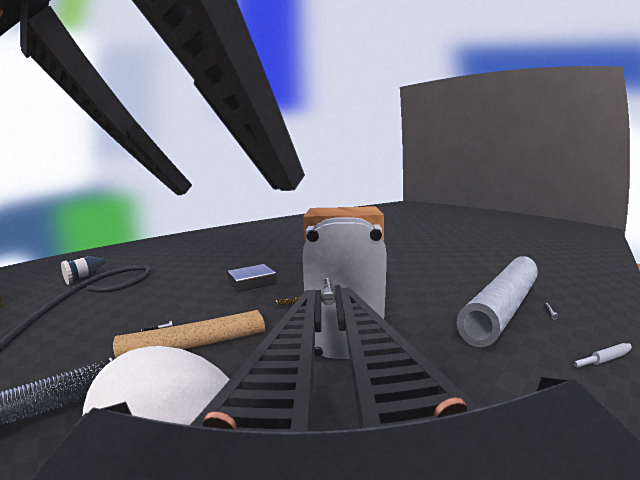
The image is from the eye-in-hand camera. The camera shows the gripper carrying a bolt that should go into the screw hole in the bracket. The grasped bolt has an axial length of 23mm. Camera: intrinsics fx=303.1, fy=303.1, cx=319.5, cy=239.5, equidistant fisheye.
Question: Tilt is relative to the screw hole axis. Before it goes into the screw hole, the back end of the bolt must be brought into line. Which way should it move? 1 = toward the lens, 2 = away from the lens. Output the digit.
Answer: 2
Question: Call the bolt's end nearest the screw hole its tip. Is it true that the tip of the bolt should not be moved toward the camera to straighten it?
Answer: No
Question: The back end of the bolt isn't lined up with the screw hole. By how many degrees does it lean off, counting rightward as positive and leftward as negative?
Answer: +3.4°
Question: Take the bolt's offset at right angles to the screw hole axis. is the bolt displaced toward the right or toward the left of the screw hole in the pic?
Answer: toward the left
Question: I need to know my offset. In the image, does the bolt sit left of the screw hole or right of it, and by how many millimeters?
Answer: Left of it, 5.3 mm
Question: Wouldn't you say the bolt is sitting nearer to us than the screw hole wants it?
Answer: Yes
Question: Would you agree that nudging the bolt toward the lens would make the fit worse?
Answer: Yes
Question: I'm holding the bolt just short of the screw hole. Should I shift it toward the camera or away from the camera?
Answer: I should shift it away from the camera.
